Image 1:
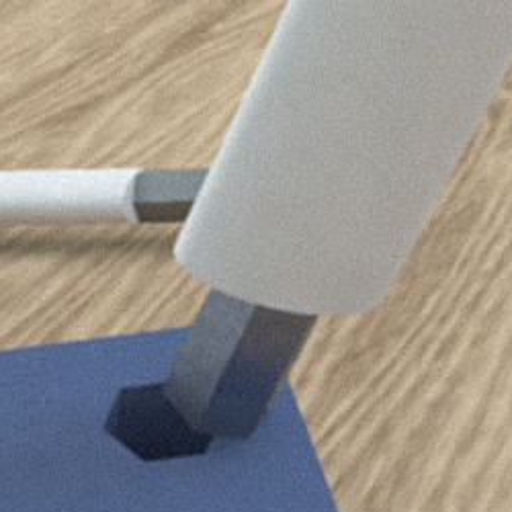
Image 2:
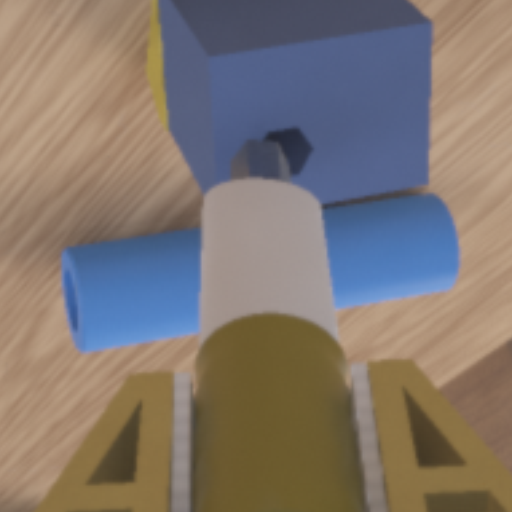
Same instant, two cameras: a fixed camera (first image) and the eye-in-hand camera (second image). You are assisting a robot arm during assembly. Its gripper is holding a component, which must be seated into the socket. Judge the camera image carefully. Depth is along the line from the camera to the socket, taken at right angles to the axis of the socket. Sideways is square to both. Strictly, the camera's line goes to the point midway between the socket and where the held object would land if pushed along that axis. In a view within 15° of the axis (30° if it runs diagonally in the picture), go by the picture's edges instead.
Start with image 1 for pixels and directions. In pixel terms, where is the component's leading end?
[215, 401]
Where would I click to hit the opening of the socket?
[162, 420]
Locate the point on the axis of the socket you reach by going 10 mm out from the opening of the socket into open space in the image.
[170, 329]
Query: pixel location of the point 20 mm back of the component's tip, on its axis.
[306, 220]
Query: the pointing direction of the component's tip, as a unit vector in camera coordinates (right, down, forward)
[-0.23, 0.64, 0.73]
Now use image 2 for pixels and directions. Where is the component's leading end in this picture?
[259, 162]
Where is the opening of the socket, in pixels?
[283, 153]
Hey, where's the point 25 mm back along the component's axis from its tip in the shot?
[263, 239]
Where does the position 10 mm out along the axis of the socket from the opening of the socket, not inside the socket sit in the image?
[303, 183]
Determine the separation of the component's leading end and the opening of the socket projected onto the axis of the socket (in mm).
1.3
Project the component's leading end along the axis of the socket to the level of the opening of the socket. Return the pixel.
[257, 159]
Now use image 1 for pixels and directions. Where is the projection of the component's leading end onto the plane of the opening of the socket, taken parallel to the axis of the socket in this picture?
[214, 412]
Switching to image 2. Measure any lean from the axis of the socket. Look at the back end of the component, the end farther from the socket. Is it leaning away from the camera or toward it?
Toward it
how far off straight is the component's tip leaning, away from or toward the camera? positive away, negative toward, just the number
+10°
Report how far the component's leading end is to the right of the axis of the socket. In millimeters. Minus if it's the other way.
-3.9
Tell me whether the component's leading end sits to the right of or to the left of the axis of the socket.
Left
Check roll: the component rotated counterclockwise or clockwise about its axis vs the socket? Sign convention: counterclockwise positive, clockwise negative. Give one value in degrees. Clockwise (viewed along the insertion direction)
-9
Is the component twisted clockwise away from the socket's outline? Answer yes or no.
Yes
